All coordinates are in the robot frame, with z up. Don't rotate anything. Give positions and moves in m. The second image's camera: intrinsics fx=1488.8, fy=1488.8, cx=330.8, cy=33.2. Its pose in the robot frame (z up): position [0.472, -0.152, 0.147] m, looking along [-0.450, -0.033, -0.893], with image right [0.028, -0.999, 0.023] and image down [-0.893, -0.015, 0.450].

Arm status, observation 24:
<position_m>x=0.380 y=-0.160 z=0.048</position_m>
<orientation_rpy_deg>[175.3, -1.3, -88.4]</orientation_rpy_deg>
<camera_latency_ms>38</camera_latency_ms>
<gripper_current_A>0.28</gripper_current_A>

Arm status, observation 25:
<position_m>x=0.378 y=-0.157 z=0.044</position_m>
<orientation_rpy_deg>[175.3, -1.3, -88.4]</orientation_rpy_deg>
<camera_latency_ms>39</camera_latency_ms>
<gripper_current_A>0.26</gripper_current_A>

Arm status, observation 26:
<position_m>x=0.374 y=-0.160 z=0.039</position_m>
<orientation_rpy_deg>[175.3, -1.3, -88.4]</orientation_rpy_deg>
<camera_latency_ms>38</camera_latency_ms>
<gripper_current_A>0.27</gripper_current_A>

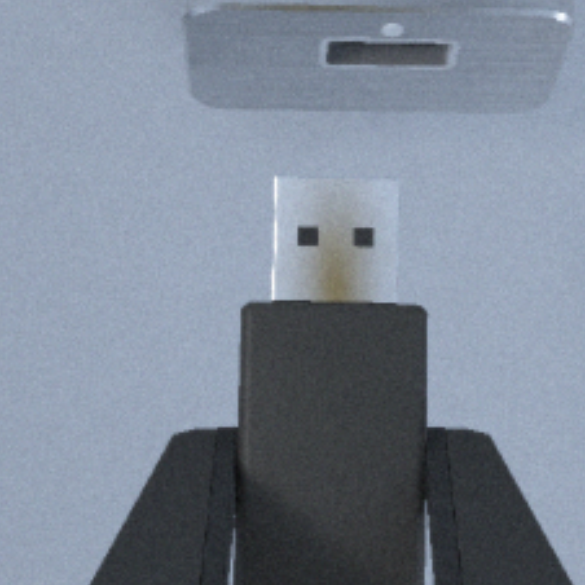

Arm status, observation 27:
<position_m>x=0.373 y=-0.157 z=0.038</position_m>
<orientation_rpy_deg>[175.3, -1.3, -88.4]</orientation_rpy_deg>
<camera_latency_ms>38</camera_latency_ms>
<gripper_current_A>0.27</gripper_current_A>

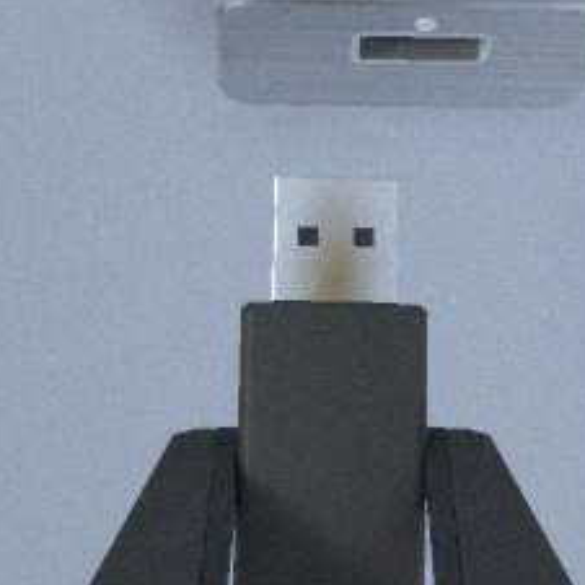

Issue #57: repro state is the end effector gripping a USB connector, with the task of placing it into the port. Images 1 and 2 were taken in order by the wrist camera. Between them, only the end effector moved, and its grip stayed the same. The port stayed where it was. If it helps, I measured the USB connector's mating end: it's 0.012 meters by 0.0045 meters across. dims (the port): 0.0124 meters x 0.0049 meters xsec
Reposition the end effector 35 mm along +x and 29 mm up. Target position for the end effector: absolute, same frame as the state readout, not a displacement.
x=0.408 y=-0.157 z=0.067
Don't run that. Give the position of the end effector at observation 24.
x=0.380 y=-0.160 z=0.048
